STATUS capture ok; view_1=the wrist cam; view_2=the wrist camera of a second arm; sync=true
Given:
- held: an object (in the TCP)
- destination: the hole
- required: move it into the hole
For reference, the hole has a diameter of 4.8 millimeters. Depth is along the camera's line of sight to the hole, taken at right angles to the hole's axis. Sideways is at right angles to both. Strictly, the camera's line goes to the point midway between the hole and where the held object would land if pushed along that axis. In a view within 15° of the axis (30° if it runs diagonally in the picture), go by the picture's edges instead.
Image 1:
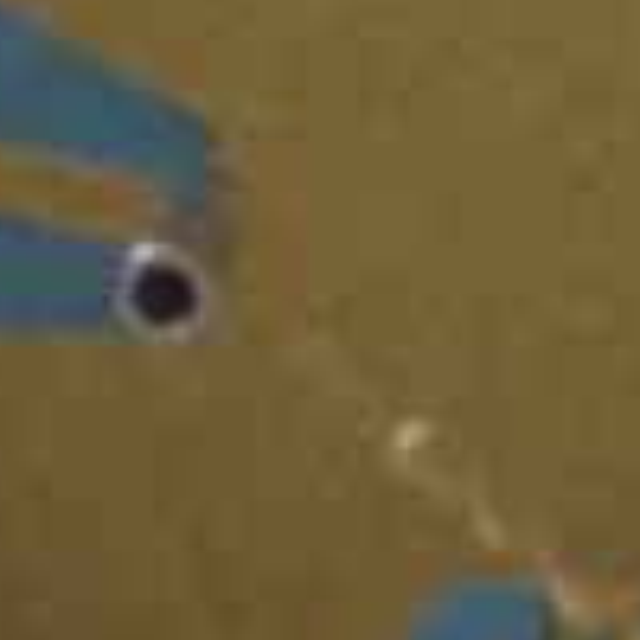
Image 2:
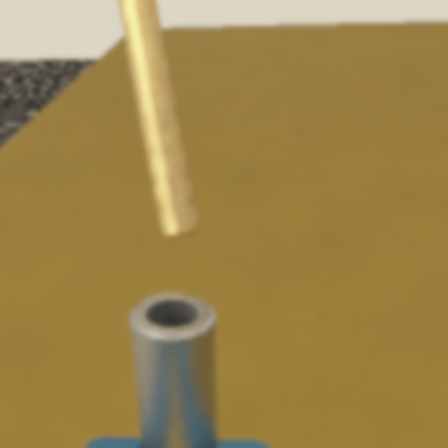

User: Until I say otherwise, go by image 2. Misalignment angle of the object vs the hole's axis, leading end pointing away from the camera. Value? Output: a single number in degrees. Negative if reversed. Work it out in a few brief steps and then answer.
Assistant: If it were straight, the object would be seen about 63° from end-on
It's seen about 81° from end-on
Its rear end leans 81 - 63 = 18° farther from the camera, so its leading end points closer to the camera
Final answer: -18
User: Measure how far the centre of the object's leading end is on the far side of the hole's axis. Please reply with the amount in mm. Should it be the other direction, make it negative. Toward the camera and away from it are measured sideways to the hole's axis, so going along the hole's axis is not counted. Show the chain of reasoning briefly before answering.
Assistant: Image 2: leading end at (180, 233), hole at (172, 312)
Image 1: leading end at (306, 345), hole at (163, 297)
Let g be the gap along the axis, d the offset away from image 2's camera, and s the offset to the right in image 2
s ≈ 1.1 mm
In image 2 it looks 7.8 mm out along the axis: 0.84 g + 0.54 d - 0.01 s = 7.8
In image 1 it looks 10.3 mm across the axis (right is positive): 0.94 d + 0.35 s = 10.3
Solving: g = 2.5 mm, d = 10.5 mm
Final answer: 10.5
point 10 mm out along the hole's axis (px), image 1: (139, 346)
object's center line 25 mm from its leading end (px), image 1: (410, 441)
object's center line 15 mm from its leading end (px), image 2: (152, 85)
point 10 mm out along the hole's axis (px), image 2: (167, 210)
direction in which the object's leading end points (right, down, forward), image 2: [0.18, 0.98, -0.05]
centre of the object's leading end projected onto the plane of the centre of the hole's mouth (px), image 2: (181, 255)
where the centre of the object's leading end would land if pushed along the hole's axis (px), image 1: (309, 332)
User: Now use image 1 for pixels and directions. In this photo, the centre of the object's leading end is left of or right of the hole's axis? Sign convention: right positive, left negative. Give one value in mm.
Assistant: 10.5
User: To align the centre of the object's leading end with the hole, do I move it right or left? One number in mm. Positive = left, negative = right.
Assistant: 10.5
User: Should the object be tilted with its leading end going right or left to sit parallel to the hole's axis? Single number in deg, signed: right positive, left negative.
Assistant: 14
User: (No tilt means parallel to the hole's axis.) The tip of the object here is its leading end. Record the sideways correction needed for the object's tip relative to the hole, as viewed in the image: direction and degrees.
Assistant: Right, 14°
